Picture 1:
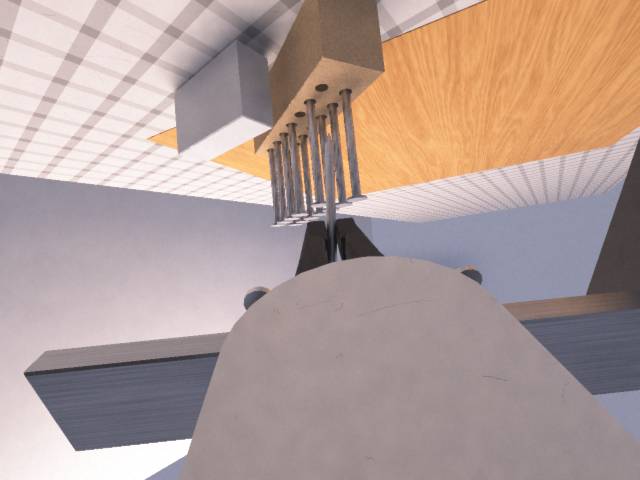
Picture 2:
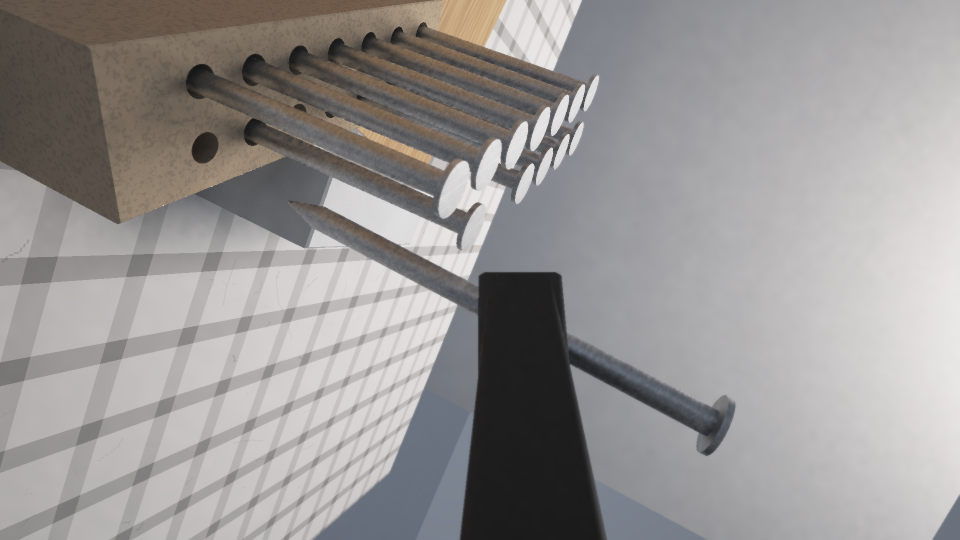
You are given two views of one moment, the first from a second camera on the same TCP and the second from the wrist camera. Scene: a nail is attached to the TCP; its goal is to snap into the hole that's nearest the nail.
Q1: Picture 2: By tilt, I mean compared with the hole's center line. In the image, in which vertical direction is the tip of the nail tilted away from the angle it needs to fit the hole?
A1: Up
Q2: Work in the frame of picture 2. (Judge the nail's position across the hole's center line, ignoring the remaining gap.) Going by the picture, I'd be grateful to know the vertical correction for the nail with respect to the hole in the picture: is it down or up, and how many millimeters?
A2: Up, 2.3 mm
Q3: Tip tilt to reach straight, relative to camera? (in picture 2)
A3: 4° away from the camera.
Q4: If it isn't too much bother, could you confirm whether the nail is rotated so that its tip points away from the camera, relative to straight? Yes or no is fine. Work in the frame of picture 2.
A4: No
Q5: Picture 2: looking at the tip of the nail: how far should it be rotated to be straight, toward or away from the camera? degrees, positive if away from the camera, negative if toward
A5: +4°
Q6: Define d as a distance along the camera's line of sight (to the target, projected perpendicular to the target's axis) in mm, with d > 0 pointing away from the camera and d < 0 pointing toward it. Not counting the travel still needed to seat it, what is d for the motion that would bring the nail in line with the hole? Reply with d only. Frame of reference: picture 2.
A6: 2.0
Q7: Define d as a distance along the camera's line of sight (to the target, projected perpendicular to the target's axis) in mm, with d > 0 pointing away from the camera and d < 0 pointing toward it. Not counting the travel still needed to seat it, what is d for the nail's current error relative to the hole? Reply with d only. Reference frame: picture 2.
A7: -2.0
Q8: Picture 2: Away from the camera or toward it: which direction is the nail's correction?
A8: Away from the camera.
